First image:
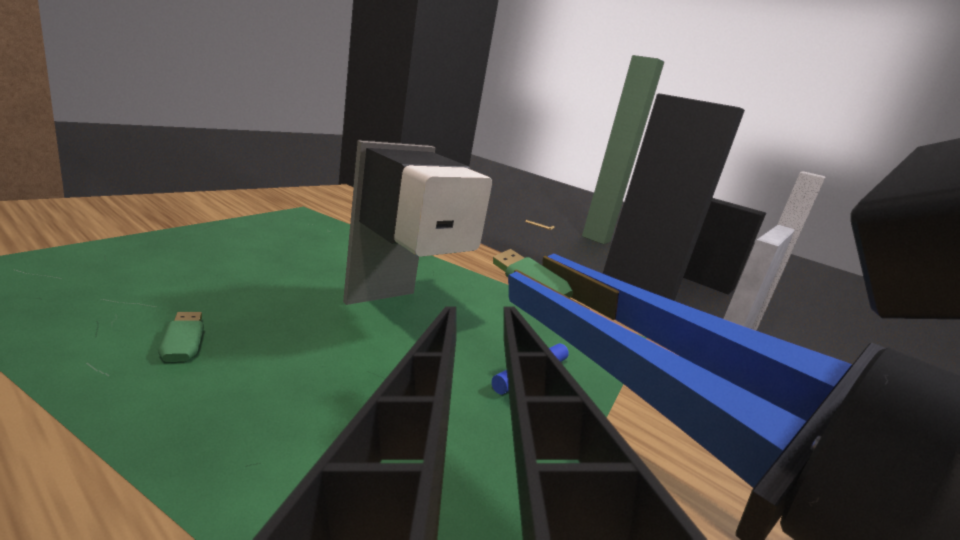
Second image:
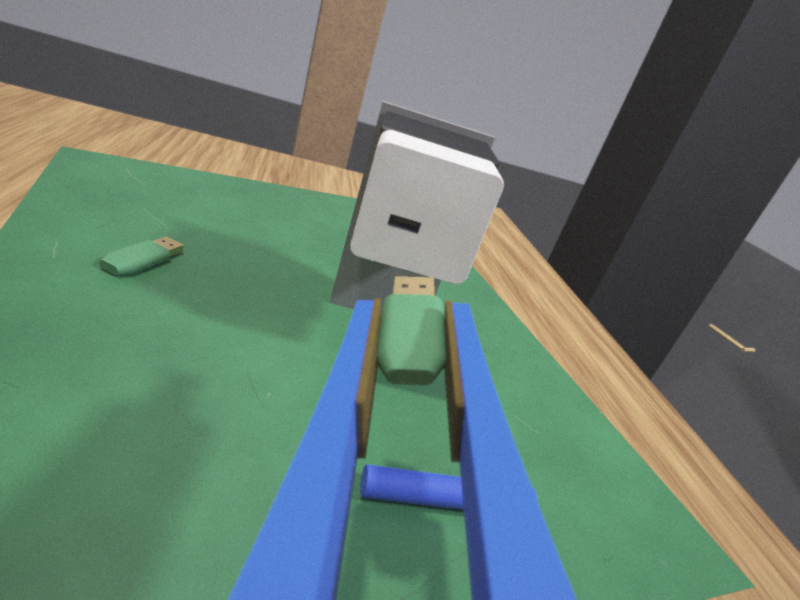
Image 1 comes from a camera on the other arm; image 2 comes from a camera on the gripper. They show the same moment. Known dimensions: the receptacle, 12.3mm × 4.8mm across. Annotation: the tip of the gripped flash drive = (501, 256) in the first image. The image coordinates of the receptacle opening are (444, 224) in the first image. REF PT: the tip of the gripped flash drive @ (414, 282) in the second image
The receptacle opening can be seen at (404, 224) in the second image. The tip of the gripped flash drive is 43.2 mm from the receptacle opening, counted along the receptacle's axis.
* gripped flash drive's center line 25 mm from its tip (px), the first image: (535, 279)
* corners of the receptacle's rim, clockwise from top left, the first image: (436, 221), (454, 220), (452, 228), (435, 229)
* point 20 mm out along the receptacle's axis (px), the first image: (467, 236)
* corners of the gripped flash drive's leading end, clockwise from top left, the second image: (394, 275), (434, 277), (433, 289), (394, 288)
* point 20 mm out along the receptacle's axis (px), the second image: (403, 243)
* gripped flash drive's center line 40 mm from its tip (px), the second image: (410, 367)
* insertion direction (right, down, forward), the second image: [0.03, -0.47, 0.88]
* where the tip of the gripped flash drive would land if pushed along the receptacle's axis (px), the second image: (414, 232)
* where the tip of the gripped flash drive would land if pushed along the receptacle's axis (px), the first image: (450, 228)

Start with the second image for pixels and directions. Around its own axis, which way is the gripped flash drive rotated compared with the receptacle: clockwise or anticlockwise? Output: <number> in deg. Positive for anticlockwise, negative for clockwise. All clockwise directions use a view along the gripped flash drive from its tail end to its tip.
+16

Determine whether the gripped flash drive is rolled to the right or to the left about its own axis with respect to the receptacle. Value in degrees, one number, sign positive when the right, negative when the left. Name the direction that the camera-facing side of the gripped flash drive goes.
-16

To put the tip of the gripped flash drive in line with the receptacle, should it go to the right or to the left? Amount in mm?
left, 3.9 mm

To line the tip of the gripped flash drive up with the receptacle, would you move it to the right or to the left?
left

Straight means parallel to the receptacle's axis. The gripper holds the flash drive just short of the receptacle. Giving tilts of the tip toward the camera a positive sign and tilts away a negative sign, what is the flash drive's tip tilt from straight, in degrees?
+4°

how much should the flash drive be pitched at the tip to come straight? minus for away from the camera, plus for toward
-4°

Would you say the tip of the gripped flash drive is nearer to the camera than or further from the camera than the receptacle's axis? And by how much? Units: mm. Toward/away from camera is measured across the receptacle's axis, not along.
further, 3.4 mm

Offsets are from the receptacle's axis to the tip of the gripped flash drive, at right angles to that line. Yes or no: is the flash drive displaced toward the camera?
No
